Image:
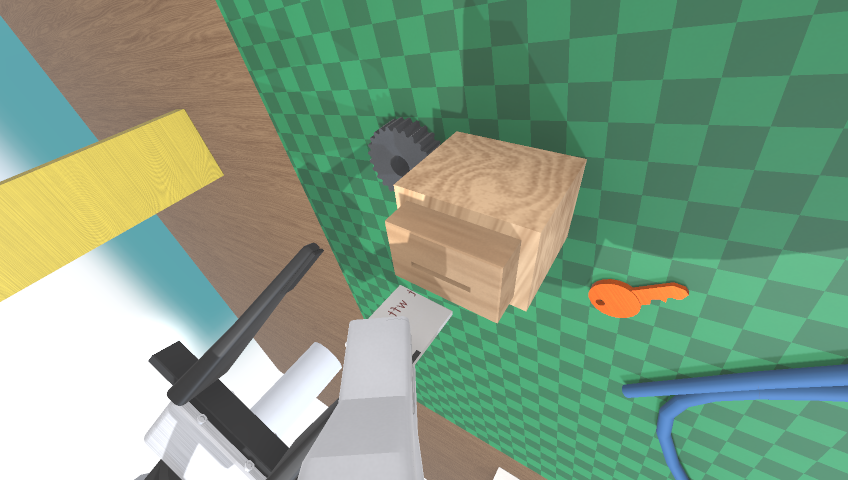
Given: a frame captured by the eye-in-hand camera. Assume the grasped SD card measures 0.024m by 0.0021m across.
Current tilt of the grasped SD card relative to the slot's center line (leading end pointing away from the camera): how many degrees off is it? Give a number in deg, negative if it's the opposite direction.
2
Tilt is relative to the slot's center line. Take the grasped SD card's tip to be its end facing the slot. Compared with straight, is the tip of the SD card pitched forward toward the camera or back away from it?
The tip is pitched back away from the camera.
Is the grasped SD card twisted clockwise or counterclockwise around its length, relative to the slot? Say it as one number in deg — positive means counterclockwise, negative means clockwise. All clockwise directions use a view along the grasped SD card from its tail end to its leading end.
-1
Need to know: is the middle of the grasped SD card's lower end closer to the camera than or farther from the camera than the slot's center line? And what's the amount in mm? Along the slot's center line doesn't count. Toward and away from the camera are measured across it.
farther, 14.9 mm
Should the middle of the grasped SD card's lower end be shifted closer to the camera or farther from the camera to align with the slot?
closer
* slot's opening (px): (439, 276)
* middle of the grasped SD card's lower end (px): (425, 298)
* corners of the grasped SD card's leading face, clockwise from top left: (400, 284), (452, 310), (452, 314), (400, 287)
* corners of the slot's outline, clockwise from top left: (410, 261), (470, 287), (470, 292), (411, 266)
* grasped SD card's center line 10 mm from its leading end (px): (410, 316)
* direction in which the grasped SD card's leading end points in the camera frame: [0.58, -0.55, 0.60]
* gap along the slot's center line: 2.4 mm
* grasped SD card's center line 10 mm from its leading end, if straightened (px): (410, 317)
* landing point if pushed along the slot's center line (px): (428, 294)
